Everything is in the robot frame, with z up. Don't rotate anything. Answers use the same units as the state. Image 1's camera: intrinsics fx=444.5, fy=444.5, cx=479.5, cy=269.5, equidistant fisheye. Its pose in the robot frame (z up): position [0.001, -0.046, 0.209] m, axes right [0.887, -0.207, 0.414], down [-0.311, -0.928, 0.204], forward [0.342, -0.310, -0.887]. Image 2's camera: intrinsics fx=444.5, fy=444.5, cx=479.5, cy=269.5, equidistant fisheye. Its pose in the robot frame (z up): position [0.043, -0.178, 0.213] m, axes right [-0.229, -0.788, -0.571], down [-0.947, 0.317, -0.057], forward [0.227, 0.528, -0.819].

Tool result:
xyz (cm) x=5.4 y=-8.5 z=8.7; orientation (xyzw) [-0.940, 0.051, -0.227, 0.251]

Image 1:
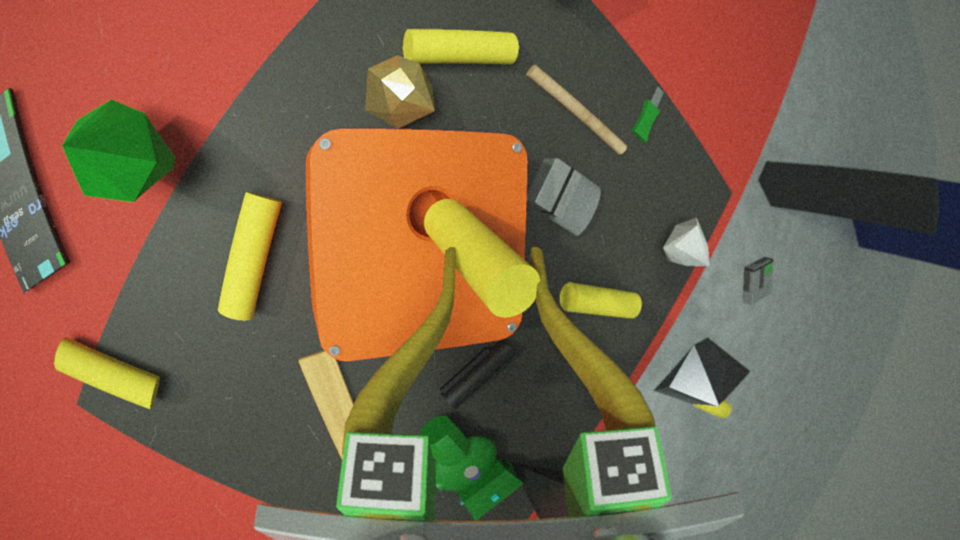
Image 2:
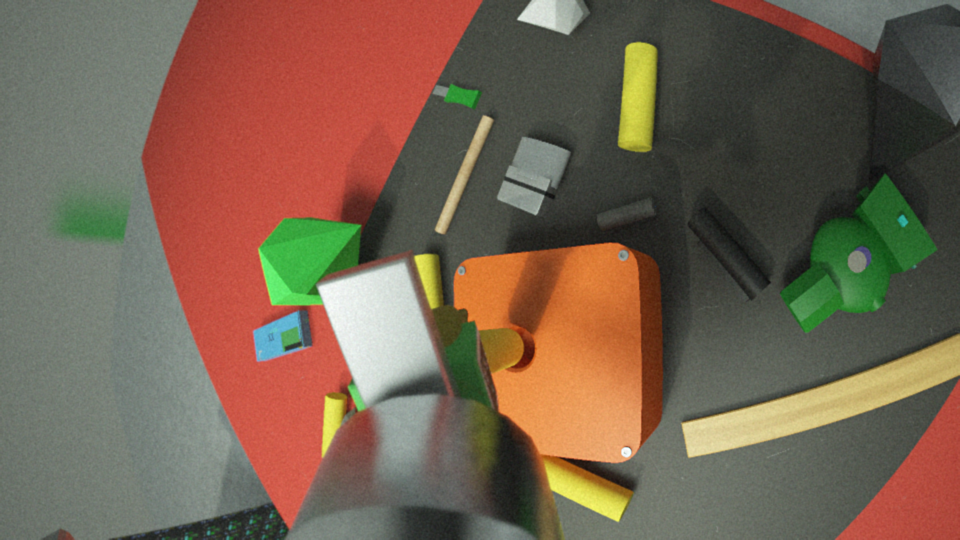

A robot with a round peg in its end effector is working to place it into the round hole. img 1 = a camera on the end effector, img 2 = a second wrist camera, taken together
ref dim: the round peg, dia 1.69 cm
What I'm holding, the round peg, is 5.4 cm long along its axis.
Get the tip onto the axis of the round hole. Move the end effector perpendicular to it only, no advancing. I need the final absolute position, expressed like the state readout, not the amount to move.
x=5.3 y=-8.3 z=8.7
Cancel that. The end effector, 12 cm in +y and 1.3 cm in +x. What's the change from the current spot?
x=1.3 y=12.0 z=0.0
